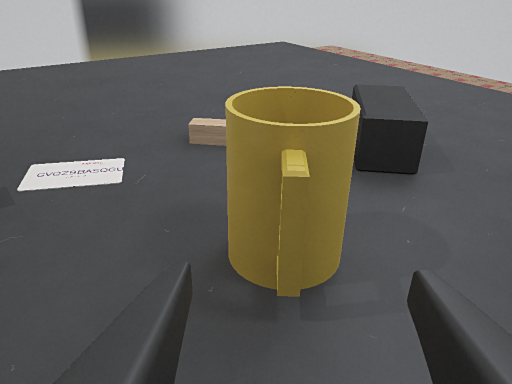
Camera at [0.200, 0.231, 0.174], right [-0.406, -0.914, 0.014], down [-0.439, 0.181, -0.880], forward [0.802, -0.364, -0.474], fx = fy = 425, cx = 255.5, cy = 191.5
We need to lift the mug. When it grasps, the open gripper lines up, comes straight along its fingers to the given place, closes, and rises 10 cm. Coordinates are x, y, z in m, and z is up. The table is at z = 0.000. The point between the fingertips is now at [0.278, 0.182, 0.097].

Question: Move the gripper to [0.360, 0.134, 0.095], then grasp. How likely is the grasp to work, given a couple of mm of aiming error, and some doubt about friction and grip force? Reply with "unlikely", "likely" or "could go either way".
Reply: could go either way
